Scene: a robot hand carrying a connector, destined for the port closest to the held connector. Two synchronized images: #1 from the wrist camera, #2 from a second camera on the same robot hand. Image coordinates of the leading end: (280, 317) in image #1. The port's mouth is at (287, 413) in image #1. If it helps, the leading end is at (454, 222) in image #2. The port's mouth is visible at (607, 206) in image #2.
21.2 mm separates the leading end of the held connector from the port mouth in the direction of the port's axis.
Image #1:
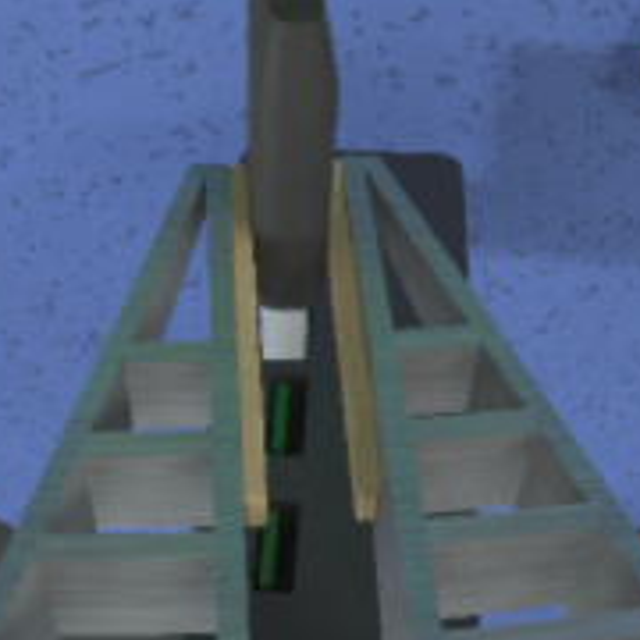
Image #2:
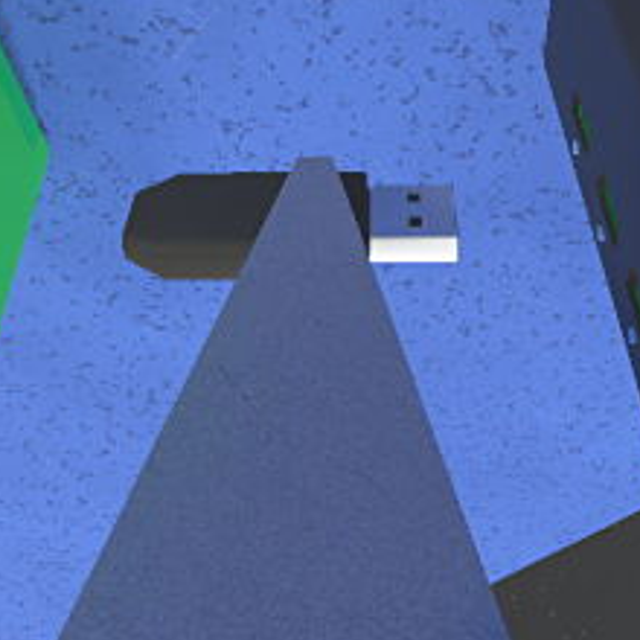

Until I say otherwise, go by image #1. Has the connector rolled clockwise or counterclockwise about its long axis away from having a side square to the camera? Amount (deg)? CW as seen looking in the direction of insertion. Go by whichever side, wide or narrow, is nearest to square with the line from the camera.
counterclockwise, 5°
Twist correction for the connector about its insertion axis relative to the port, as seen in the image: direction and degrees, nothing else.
clockwise 7°
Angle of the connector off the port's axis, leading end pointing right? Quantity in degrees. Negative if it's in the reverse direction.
-1
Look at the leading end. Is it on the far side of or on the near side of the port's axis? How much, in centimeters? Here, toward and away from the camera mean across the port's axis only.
near side, 0.06 cm
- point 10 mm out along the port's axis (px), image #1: (288, 369)
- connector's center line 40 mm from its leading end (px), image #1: (291, 30)
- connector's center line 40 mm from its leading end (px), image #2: (168, 224)
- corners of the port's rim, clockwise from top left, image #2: (600, 164), (620, 226), (614, 251), (595, 188)
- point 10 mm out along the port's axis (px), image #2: (535, 210)
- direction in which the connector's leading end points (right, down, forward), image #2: [1.00, -0.01, -0.02]
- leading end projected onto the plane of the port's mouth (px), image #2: (607, 215)
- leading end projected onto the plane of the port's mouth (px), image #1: (279, 418)
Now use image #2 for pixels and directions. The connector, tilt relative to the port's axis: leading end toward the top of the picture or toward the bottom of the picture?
down
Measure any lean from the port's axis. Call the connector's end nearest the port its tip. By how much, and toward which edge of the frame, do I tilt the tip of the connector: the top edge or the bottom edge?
2° toward the top edge
